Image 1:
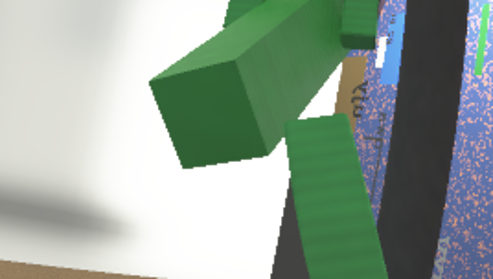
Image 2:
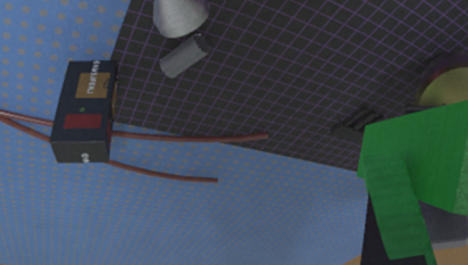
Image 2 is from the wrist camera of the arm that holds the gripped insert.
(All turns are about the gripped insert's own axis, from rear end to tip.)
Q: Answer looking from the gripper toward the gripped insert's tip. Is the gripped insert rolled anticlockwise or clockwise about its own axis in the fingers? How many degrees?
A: 19.1° clockwise
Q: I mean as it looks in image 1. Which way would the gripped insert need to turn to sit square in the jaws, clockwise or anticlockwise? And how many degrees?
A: 19.1° clockwise
